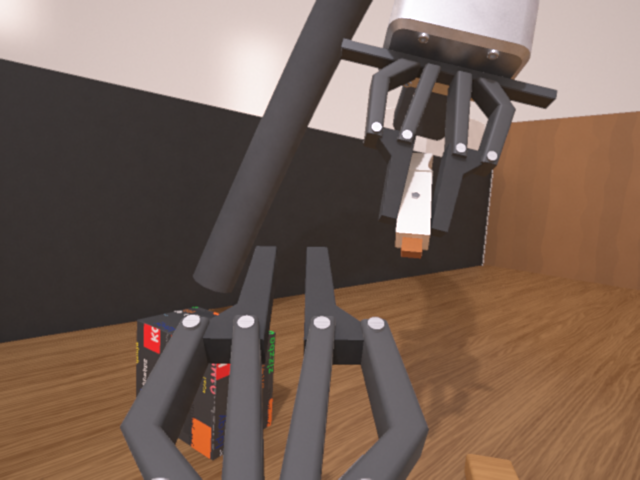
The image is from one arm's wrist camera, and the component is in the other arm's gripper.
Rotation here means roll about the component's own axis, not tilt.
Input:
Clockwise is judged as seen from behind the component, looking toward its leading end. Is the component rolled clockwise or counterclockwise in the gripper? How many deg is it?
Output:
14° clockwise
